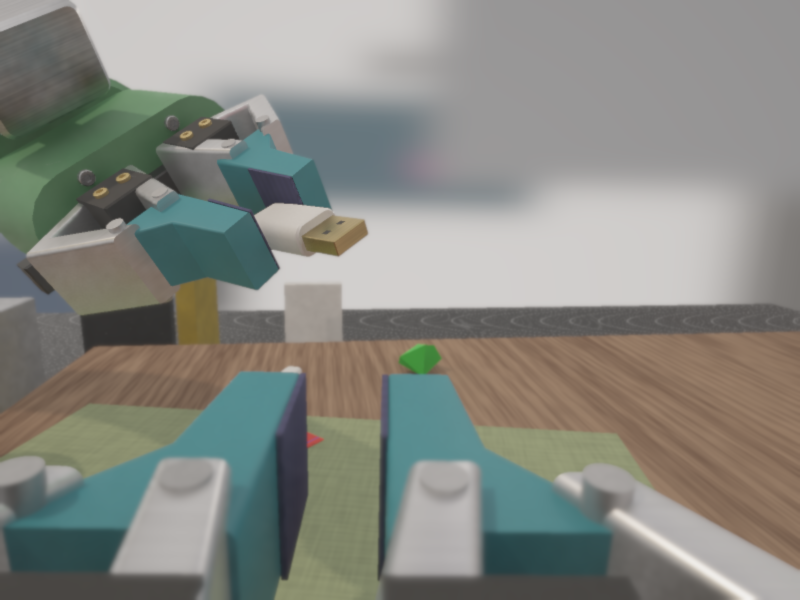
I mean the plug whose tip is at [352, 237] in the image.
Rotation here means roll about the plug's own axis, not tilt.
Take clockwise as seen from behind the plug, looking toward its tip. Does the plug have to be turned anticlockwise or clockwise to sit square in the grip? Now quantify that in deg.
clockwise, 9 degrees

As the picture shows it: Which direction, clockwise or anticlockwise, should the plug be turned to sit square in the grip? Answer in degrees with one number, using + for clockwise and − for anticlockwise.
-9

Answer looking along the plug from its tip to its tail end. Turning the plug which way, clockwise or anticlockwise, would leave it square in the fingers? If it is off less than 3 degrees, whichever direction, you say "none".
anticlockwise

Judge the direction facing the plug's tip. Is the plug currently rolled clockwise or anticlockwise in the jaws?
clockwise
